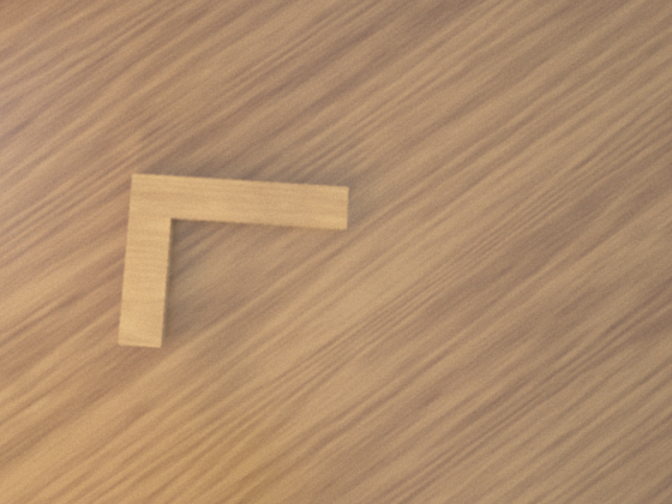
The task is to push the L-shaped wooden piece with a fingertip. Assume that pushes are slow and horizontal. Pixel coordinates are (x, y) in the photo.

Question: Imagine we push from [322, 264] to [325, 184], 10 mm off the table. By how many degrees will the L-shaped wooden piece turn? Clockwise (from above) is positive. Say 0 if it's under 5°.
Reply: -21
